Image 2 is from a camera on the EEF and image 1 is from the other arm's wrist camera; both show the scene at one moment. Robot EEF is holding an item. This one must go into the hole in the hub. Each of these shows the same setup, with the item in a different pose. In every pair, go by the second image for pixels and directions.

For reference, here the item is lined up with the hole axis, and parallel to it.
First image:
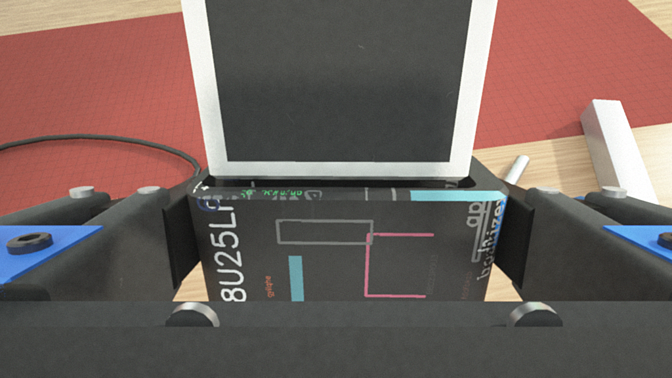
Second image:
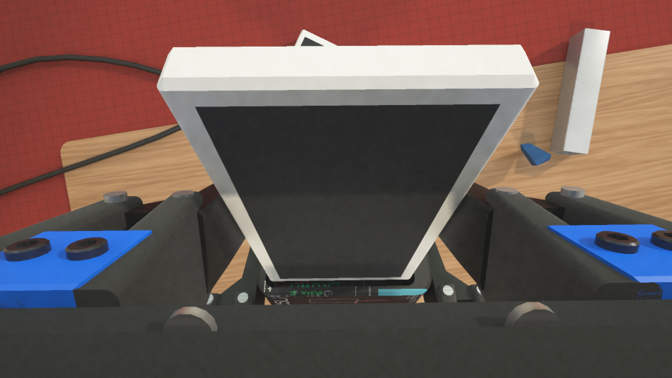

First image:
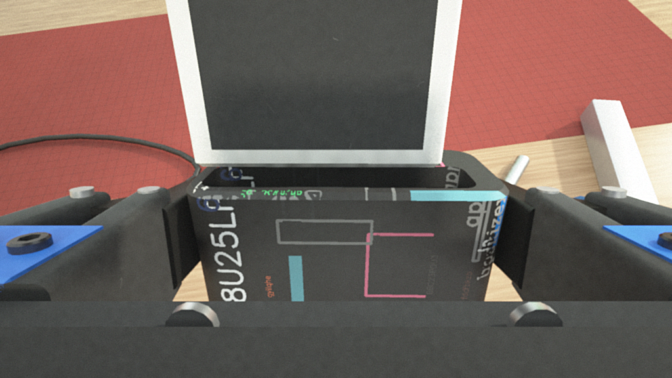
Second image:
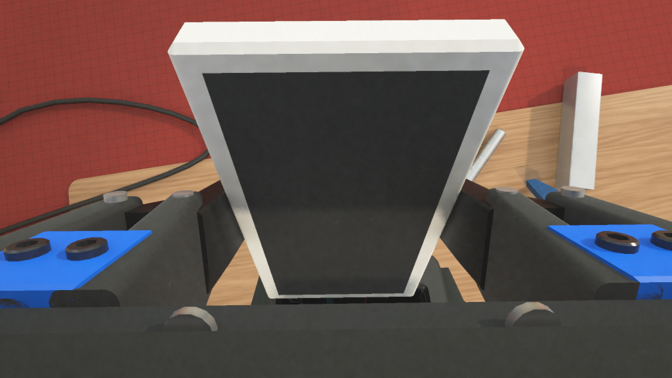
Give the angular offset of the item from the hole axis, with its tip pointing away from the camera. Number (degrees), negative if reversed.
0
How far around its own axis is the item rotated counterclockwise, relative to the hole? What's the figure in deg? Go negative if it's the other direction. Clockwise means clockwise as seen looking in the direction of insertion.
0
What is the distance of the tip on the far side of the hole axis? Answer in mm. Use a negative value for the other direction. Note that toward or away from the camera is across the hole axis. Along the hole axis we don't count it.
+4.3
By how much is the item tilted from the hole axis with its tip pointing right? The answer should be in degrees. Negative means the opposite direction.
0
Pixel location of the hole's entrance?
(353, 299)
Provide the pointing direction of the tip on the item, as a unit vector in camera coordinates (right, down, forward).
[0.00, 0.63, 0.77]

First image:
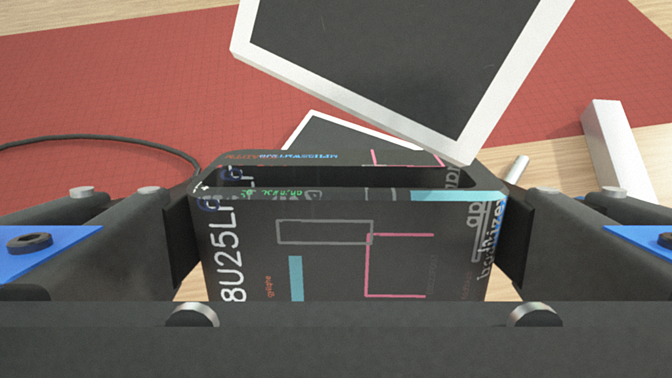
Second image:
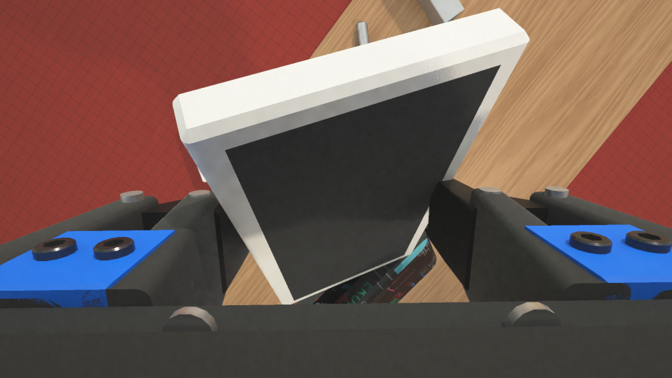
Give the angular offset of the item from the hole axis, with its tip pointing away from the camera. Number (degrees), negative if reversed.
+15
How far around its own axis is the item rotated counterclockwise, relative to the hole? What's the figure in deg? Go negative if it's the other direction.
-17
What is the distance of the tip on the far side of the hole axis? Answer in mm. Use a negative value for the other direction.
+1.6
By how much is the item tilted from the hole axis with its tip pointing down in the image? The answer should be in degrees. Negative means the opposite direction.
+17
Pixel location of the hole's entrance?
(357, 280)
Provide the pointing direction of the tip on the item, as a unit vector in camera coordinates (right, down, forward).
[0.00, 0.51, 0.86]

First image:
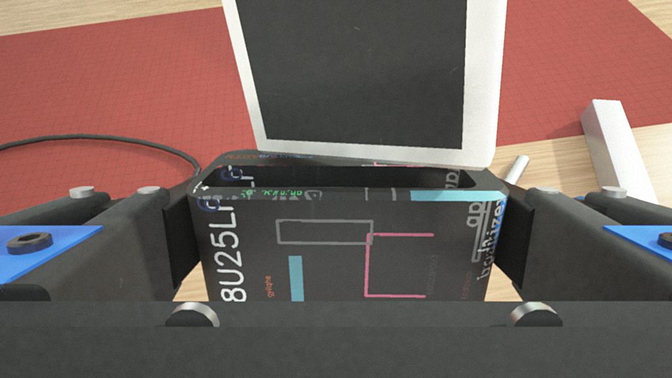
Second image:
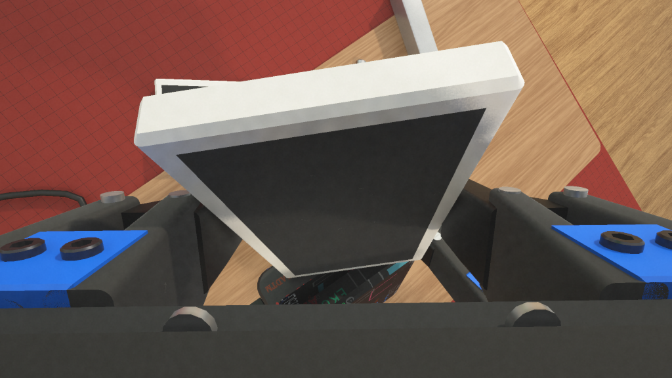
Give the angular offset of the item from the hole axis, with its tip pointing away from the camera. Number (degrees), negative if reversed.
+6
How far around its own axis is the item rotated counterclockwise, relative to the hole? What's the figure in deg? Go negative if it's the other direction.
-28
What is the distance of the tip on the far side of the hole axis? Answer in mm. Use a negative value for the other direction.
+6.5
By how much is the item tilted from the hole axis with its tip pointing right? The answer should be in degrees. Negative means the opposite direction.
+4
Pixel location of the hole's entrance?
(346, 274)
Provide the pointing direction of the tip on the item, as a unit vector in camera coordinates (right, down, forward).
[0.09, 0.43, 0.90]
